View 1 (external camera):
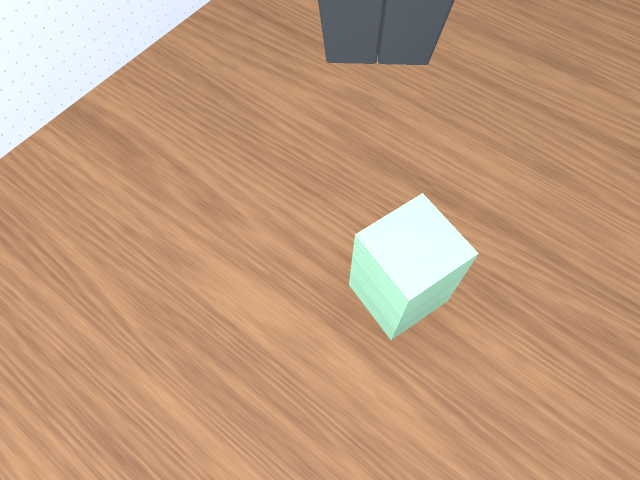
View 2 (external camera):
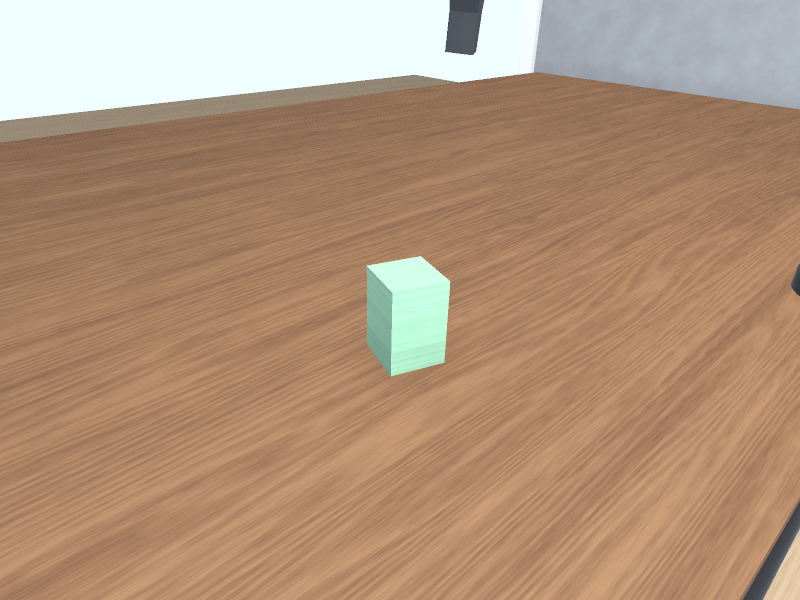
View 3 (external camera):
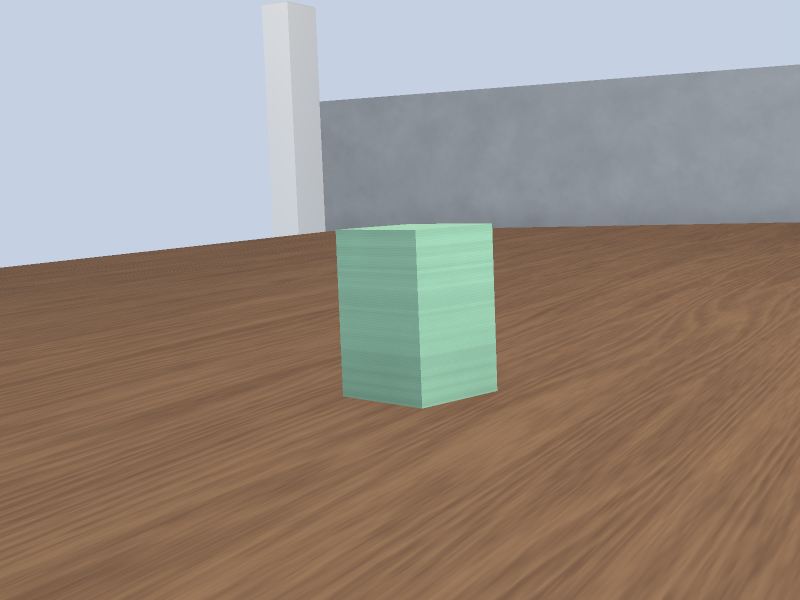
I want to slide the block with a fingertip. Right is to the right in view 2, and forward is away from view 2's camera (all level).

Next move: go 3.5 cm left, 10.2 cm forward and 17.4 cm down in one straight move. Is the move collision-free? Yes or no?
Yes
